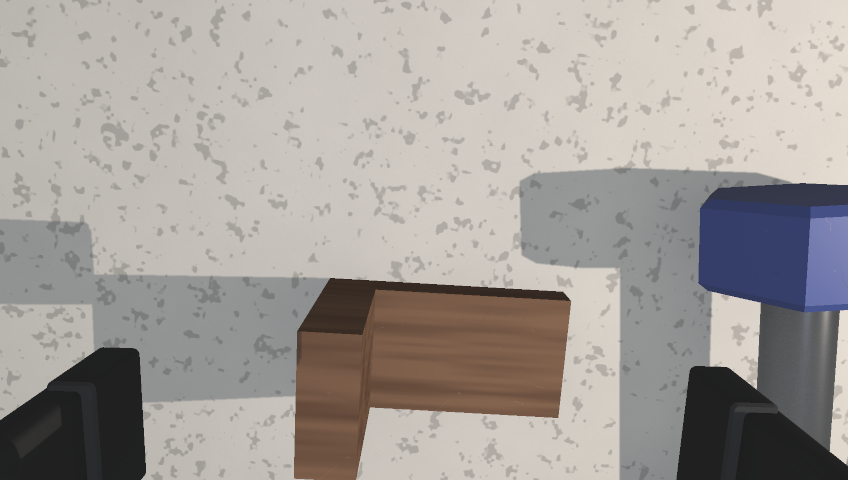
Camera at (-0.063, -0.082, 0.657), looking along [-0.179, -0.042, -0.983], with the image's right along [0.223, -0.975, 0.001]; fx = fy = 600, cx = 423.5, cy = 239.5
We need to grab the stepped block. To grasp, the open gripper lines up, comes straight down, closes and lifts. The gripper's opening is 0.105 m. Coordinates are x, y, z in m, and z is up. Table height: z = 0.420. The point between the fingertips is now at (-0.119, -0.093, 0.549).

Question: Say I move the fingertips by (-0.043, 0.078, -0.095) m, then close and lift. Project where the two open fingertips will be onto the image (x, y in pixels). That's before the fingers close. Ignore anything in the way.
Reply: (33, 353) and (326, 362)

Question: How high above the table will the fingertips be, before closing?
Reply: 0.034 m

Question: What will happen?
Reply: A finger hits the stepped block on the way in.
